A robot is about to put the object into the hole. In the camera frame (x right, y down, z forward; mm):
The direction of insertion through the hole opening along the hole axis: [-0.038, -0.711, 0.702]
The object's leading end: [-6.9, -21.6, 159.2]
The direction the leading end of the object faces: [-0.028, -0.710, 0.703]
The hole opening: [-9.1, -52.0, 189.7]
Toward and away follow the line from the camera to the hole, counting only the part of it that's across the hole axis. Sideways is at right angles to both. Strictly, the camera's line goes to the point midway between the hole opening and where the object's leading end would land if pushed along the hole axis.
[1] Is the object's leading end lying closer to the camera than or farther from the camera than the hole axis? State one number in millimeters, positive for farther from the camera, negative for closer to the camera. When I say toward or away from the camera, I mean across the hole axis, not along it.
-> 0
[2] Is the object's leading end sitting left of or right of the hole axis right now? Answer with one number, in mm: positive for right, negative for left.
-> 1
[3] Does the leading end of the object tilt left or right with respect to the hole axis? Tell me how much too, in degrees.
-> Right, 1°
